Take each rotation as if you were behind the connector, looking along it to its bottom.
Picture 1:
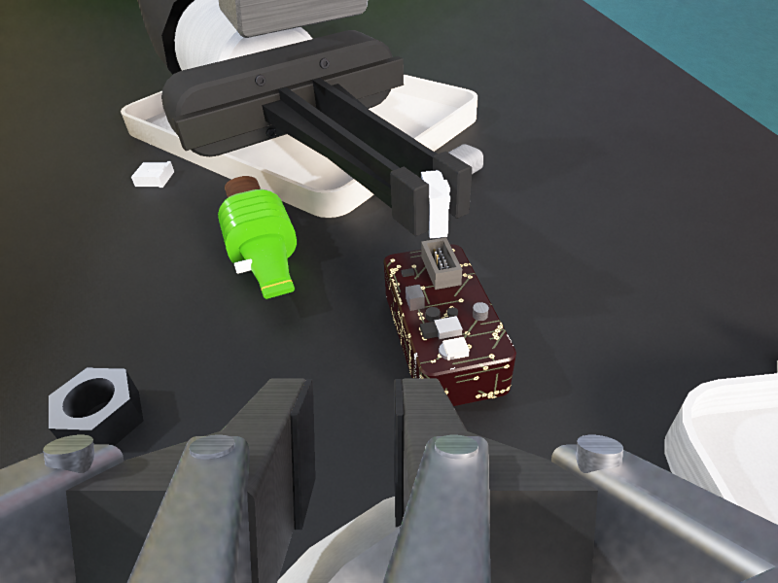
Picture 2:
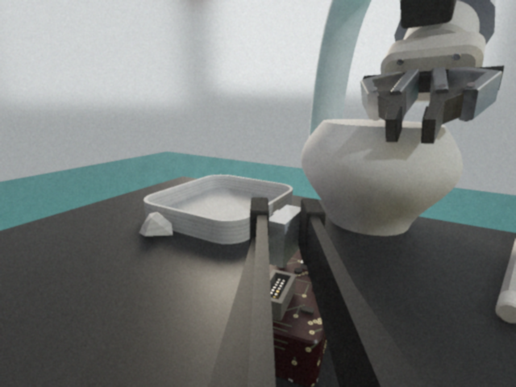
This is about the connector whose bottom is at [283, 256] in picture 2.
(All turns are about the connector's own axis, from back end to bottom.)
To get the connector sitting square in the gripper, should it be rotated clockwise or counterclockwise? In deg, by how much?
counterclockwise, 27°
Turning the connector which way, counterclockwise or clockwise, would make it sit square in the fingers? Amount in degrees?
counterclockwise, 27°
